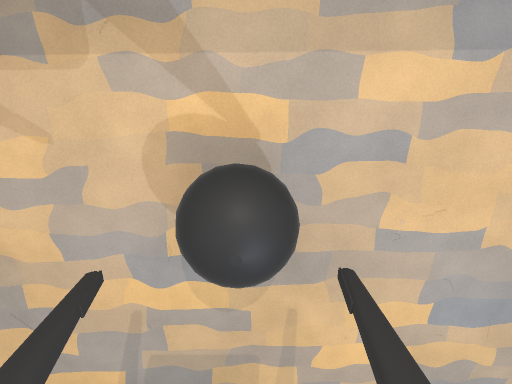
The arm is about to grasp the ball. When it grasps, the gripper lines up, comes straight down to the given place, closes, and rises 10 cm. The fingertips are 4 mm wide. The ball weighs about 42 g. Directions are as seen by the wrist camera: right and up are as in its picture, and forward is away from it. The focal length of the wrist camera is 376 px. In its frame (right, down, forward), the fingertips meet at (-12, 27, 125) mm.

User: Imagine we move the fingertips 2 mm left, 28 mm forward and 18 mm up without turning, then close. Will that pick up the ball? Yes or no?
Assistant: Yes
